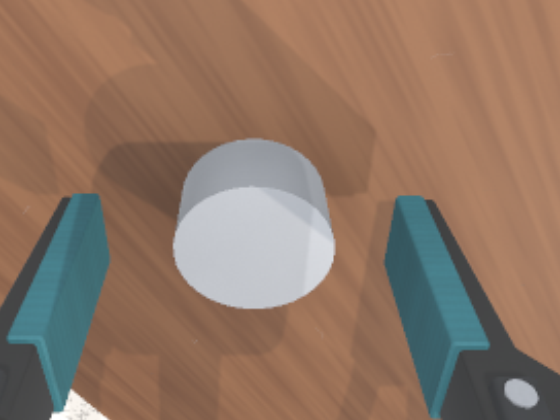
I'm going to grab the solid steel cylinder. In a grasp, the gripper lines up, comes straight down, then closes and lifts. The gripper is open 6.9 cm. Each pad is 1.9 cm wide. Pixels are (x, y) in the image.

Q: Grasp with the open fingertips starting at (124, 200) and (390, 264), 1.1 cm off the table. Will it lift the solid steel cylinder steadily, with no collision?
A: Yes.
